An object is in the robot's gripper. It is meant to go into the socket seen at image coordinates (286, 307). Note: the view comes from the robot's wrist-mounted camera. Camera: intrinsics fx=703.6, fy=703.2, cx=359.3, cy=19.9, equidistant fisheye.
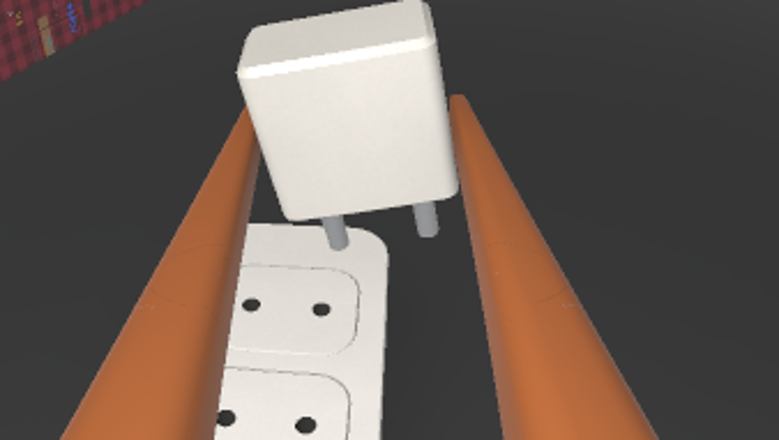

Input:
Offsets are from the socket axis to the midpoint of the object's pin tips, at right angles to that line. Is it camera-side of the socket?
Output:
Yes.
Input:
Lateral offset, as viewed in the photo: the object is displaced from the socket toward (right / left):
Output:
Right
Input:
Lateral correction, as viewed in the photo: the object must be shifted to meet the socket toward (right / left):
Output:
Left
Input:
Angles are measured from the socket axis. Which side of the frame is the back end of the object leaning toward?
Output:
Left
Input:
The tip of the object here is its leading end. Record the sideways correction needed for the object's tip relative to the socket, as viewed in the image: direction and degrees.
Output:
Left, 10°
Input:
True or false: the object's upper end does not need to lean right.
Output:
false
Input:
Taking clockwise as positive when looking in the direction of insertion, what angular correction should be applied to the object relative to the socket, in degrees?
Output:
4°
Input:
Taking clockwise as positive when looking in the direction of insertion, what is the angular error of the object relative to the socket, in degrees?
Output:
-4°
